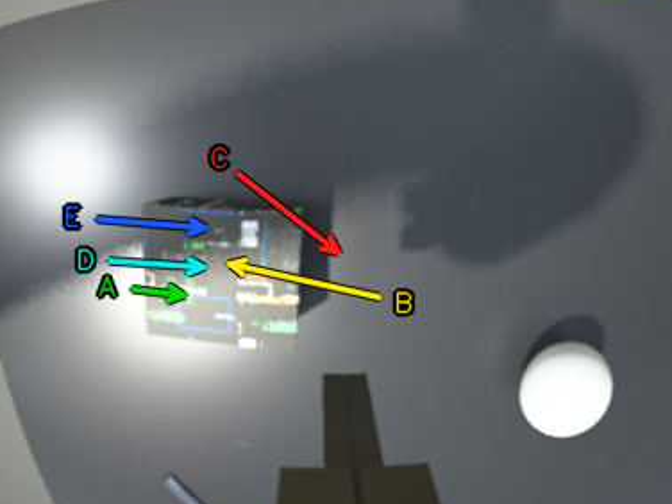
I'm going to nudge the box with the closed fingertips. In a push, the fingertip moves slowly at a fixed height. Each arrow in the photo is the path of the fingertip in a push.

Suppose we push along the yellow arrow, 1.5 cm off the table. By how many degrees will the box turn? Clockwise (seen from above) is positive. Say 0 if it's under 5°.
0
